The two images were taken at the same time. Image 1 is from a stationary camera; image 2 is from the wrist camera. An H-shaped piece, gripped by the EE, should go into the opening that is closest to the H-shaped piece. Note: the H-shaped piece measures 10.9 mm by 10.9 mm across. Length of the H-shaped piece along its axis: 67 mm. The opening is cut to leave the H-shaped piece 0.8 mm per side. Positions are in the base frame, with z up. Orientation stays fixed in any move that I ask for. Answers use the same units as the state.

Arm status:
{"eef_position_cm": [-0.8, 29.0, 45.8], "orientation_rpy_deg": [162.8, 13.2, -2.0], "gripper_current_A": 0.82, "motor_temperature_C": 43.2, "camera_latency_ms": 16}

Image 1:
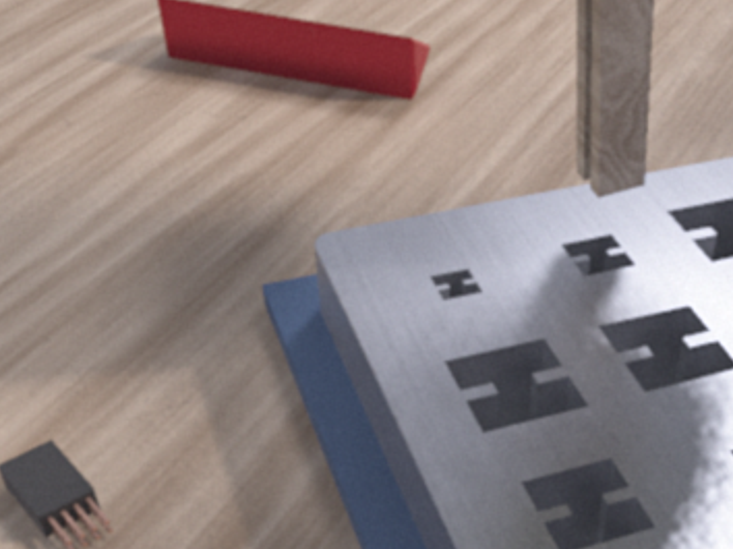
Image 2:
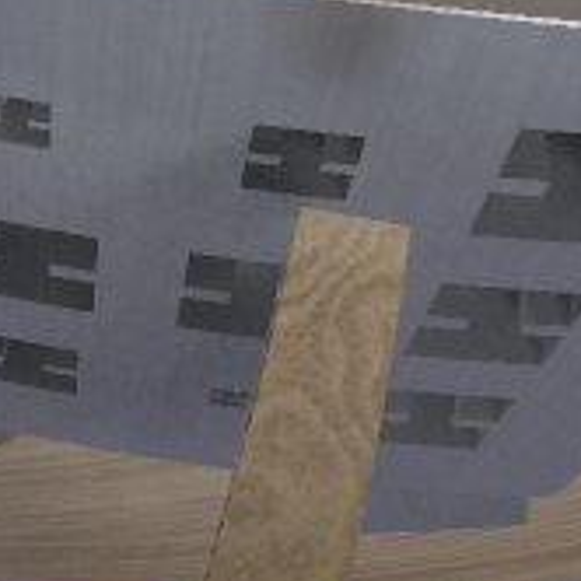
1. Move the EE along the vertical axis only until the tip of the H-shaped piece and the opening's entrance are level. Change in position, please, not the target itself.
[0.0, 0.0, -1.4]
